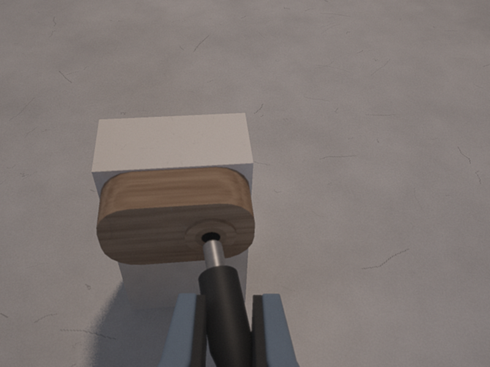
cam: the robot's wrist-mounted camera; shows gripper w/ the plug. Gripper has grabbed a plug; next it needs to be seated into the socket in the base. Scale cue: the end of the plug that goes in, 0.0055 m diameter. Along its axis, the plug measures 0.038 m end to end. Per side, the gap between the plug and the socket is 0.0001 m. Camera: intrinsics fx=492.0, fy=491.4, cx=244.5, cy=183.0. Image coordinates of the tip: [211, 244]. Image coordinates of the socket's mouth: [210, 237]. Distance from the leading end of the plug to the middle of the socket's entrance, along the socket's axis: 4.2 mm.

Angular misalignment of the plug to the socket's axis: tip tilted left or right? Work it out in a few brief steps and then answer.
Tip at [211, 244]
30 mm back along its center line: [230, 342]
If it were straight, that would be at [219, 343]
The difference has a component of 11.5 px right
At about 4.08 px/mm, that's 11.5 / 4.08 = 2.8 mm
Its rear end leans asin(2.8 / 30) = 5° that way, so its tip points left
So: Left
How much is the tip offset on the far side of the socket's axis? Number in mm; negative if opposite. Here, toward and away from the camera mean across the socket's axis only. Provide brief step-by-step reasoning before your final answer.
Tip at [211, 244], socket at [210, 237]
Gap along the axis ≈ 4.2 mm
Pushed straight in, it lands at [211, 232]
Its miss has a component of 5.2 px towards the camera
Scale that way ≈ 2.04 px/mm
Offset = 5.2 / 2.04 = 2.5 mm
So: -2.5
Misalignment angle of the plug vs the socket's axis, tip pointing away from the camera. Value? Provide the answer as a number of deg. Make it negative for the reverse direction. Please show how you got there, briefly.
Tip at [211, 244]
30 mm back along its center line: [230, 342]
If it were straight, that would be at [219, 343]
The difference has a component of 0.2 px away from the camera
At about 1.77 px/mm, that's 0.2 / 1.77 = 0.1 mm
Its rear end leans asin(0.1 / 30) = 0° that way
So: 0
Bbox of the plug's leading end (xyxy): [205, 240, 218, 248]
